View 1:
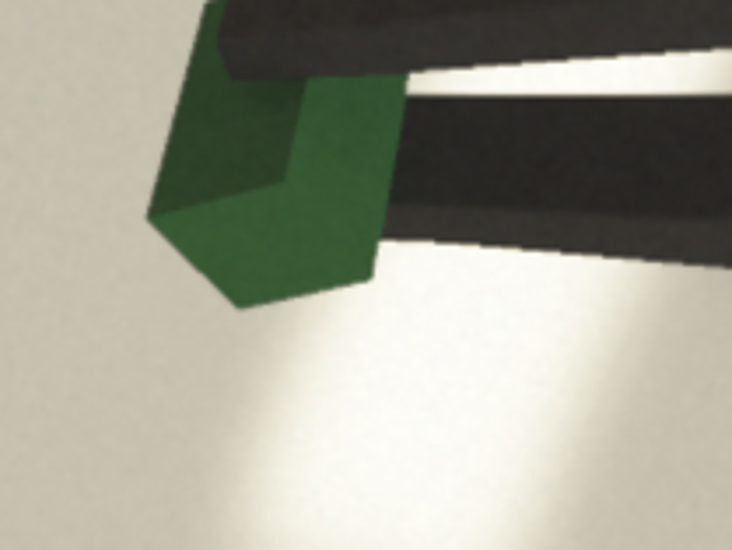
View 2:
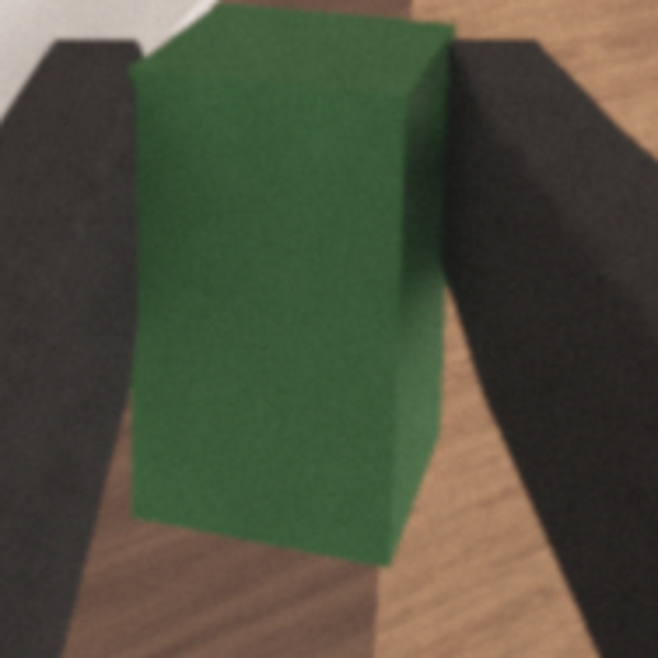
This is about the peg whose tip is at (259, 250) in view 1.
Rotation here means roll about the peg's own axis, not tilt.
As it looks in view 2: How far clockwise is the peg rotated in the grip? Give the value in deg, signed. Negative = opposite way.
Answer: +18

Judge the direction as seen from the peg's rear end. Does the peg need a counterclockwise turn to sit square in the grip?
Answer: yes

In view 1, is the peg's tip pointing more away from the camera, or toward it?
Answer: toward
